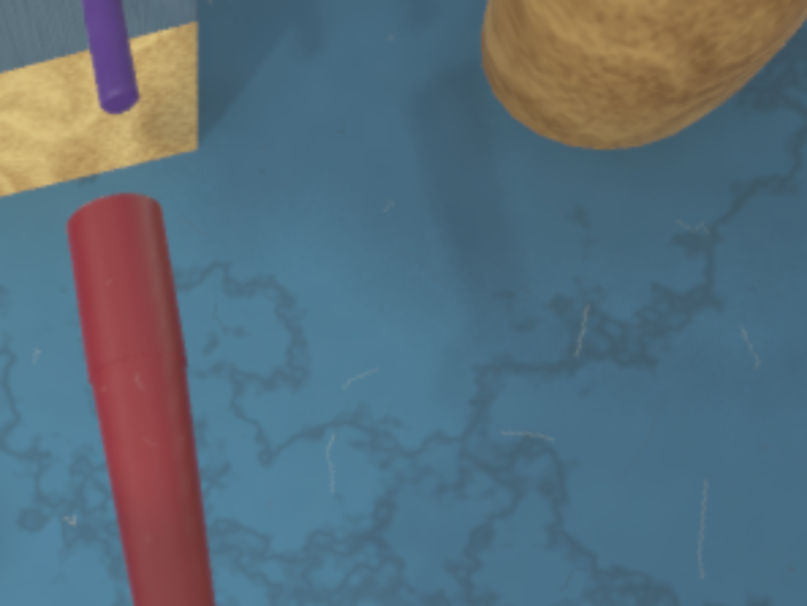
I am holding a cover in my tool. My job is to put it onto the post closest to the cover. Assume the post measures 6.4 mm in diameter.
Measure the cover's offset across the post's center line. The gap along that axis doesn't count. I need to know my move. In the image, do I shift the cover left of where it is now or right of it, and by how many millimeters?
Right of it, 3.9 mm

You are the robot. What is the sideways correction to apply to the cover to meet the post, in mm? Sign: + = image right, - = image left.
+3.9 mm

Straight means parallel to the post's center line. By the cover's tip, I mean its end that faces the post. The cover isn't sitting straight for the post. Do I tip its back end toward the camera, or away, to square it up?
Away

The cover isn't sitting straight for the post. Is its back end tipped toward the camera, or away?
Toward

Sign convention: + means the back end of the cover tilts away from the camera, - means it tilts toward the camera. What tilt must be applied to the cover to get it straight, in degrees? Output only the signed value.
+2

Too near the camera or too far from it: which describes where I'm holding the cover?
Too near the camera.

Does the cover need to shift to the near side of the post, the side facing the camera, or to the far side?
far
